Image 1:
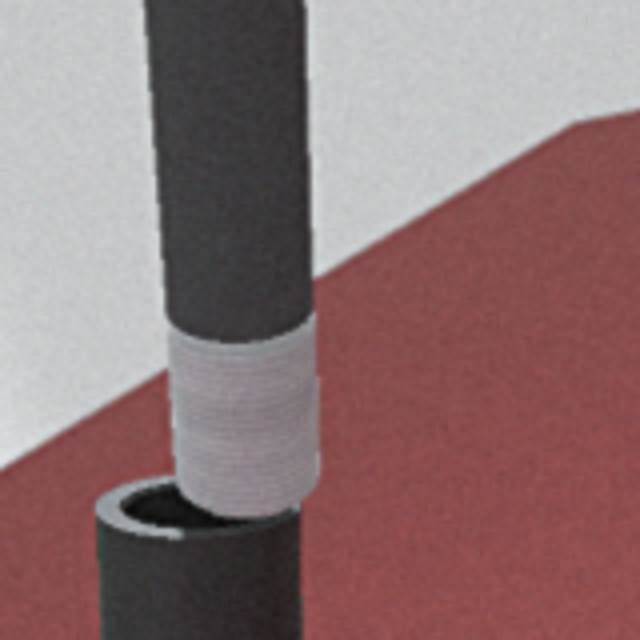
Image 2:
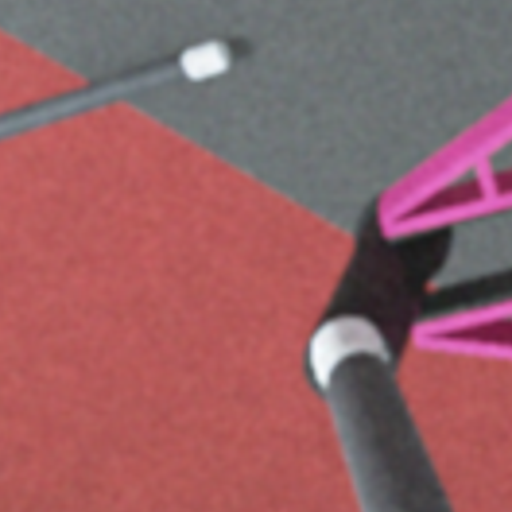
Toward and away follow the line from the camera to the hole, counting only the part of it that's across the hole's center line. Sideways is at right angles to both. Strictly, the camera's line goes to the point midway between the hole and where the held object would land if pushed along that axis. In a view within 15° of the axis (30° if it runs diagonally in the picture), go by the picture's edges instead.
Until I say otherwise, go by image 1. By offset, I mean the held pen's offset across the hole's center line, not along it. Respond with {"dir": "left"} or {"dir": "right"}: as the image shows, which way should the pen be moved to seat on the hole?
{"dir": "left"}
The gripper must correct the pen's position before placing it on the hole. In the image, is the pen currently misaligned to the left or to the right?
To the right
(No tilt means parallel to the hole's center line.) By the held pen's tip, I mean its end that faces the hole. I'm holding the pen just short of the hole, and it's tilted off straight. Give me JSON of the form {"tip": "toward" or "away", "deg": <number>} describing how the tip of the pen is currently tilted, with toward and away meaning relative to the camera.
{"tip": "away", "deg": 18}
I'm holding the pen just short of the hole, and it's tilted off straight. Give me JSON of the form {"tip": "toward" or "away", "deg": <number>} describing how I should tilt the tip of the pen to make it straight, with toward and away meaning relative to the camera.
{"tip": "toward", "deg": 18}
